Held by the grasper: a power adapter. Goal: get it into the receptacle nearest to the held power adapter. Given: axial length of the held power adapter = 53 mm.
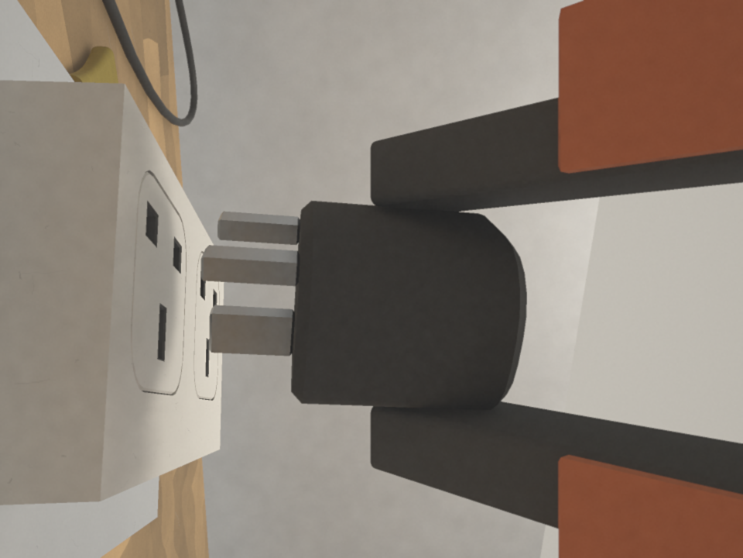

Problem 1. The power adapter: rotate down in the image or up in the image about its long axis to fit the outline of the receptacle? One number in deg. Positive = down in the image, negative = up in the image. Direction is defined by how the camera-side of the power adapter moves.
-32
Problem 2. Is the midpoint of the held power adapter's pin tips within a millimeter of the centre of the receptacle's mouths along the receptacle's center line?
No
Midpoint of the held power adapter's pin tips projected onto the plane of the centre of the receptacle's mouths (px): (163, 291)
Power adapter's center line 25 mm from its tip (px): (346, 299)
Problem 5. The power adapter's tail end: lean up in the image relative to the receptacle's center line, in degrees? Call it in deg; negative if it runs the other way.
-4
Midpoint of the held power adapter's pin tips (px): (211, 291)
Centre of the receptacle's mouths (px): (163, 291)
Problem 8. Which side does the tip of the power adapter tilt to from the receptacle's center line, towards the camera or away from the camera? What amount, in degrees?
2° towards
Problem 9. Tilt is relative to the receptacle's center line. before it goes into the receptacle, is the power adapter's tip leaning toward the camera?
yes
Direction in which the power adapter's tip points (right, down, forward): [-0.99, -0.06, -0.13]
